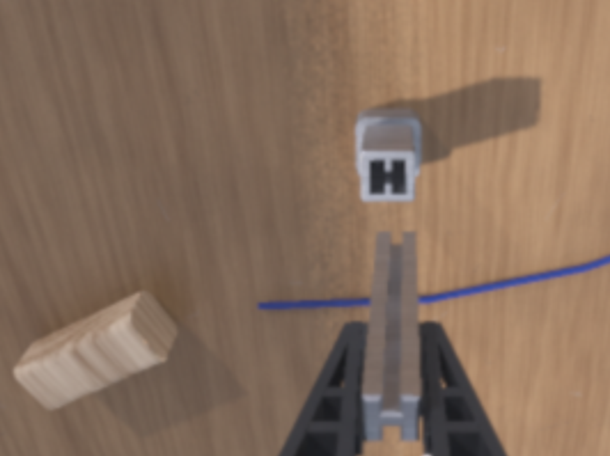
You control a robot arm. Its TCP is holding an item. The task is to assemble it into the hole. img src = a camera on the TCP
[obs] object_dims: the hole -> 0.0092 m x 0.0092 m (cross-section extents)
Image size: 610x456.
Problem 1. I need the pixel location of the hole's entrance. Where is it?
(388, 177)
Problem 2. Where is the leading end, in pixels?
(396, 247)
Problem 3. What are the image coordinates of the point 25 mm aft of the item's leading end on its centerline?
(394, 307)
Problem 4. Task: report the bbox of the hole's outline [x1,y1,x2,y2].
[369, 159, 406, 194]
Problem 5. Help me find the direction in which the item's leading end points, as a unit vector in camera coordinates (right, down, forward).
[0.02, -0.48, 0.88]
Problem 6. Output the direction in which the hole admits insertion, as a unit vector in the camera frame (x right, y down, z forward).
[0.00, -0.52, 0.85]
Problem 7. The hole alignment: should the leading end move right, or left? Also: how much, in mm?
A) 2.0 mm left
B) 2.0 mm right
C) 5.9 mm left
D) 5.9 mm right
A
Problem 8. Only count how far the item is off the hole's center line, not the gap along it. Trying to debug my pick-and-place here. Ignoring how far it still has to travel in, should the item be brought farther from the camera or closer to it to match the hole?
Closer
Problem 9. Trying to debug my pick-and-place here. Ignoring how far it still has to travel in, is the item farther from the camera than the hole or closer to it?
Farther
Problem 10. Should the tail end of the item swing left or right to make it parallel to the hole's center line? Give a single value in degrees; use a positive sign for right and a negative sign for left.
1.0
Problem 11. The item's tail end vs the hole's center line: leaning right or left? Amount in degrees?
1.0° left
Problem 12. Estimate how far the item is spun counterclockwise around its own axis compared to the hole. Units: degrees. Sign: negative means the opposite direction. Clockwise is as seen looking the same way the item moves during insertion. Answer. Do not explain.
-0.3
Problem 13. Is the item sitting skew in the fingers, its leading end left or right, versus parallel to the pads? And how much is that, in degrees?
1.0° right
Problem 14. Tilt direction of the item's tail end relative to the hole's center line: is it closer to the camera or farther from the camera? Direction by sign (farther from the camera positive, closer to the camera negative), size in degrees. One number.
-2.9
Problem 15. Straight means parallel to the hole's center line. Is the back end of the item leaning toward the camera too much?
Yes
